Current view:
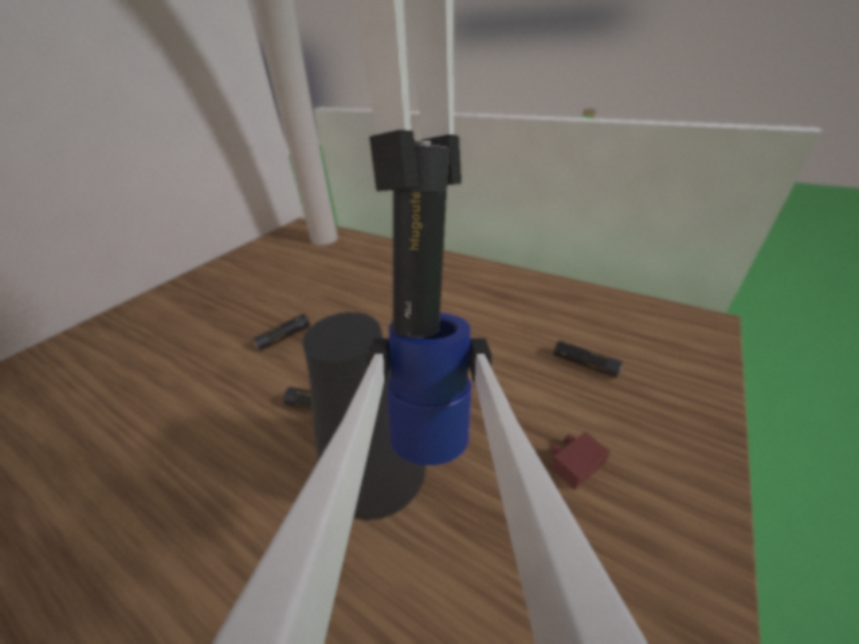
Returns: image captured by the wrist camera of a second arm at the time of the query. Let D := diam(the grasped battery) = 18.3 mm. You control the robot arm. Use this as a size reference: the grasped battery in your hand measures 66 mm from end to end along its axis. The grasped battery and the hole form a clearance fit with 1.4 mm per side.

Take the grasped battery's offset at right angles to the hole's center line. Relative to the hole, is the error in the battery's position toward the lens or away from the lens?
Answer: Toward the lens

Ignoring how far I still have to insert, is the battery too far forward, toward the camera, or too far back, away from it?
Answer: It's too far forward.

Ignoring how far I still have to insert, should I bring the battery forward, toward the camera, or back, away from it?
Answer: I should bring it back.

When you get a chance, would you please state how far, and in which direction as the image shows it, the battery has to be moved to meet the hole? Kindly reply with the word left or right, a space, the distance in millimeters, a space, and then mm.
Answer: right 5.3 mm

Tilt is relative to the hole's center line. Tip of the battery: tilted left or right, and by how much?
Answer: Left by 2°

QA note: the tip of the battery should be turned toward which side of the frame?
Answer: Right
